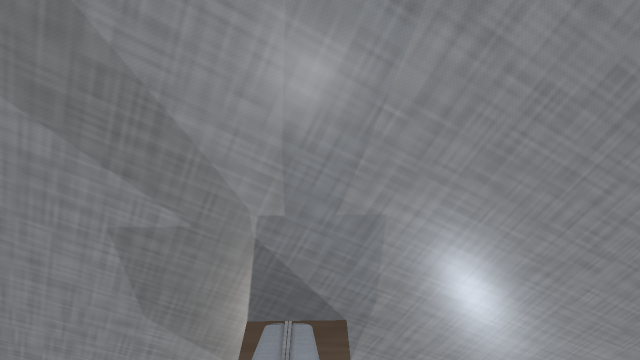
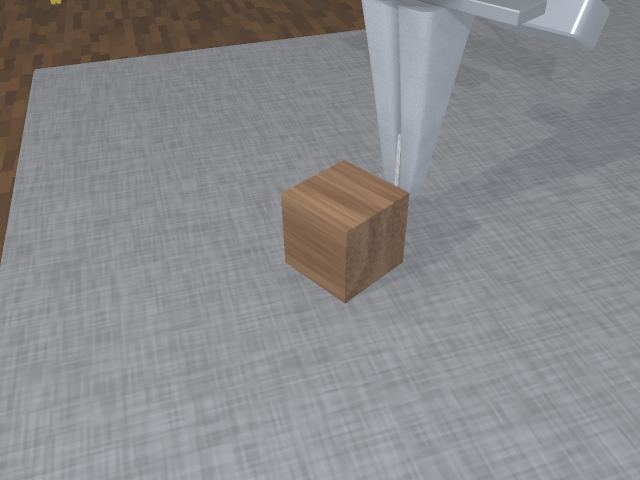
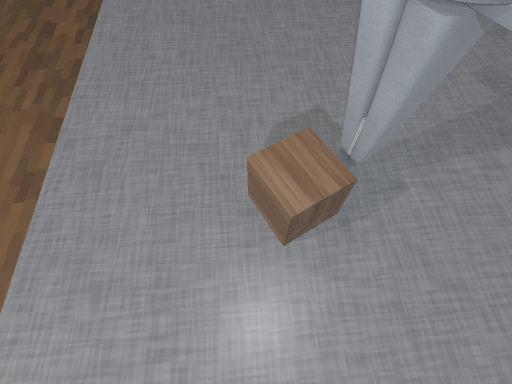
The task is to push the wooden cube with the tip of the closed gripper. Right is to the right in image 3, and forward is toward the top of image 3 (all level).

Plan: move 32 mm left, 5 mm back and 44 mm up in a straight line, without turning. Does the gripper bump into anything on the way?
No.
